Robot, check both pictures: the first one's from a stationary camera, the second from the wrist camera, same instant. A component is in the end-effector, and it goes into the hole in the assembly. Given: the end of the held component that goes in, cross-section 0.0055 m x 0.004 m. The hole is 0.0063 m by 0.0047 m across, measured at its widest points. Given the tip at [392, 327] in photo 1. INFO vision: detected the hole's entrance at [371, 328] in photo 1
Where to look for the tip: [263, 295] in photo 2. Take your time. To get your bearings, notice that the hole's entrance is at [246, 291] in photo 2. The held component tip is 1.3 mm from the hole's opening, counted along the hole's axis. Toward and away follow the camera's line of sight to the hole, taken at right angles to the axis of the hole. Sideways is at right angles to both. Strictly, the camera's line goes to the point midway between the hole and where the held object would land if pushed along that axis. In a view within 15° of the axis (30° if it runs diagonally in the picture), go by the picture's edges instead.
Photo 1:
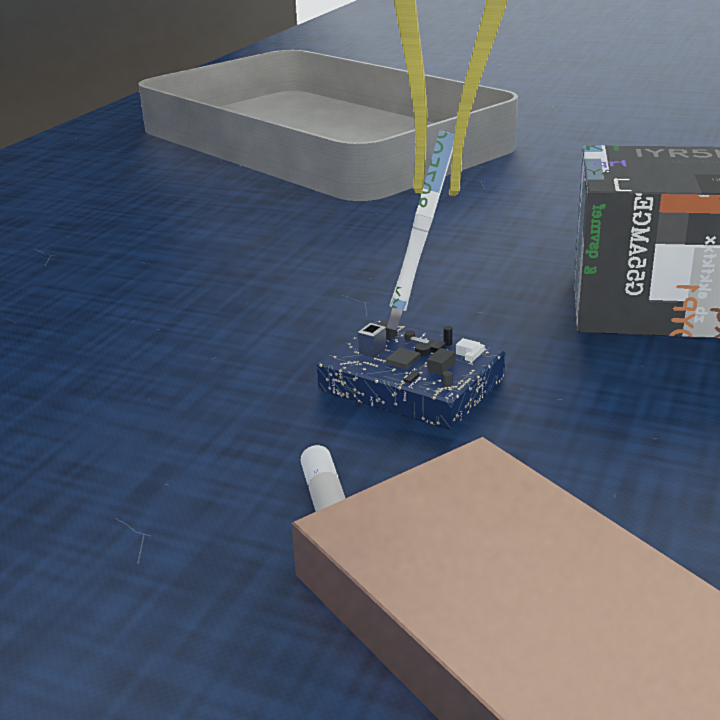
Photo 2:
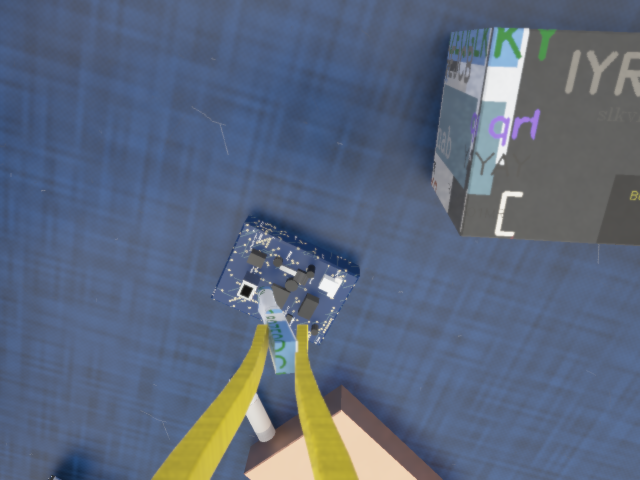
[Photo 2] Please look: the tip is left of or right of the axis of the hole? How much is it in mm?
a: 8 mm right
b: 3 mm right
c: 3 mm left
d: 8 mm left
a

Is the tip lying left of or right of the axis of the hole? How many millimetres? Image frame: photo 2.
right, 8 mm

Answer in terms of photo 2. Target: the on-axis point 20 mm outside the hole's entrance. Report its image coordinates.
[236, 314]

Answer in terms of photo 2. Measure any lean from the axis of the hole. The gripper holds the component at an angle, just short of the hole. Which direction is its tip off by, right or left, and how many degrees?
Left, 9 degrees

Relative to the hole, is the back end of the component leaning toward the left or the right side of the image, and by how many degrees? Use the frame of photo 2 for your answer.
Toward the right side, 9 degrees

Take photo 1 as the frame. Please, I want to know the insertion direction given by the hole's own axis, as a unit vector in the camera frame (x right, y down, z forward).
[0.04, 0.87, 0.49]

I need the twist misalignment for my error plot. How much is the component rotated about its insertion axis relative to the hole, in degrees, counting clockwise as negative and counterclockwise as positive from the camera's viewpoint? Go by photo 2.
26°

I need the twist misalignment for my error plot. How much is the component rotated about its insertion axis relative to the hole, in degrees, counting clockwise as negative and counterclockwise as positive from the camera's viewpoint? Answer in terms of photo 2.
26°

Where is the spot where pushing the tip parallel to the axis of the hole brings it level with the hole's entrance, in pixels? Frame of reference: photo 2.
[264, 294]

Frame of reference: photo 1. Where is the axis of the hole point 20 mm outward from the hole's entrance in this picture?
[370, 282]

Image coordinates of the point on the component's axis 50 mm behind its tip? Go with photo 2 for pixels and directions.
[276, 329]

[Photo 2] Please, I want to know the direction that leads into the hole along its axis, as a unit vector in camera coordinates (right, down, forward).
[0.06, -0.39, 0.92]

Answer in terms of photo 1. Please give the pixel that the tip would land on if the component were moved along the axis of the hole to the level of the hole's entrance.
[392, 330]

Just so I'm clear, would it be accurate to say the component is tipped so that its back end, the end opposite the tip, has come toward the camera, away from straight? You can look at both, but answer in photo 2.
Yes

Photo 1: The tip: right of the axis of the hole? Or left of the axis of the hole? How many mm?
right, 8 mm
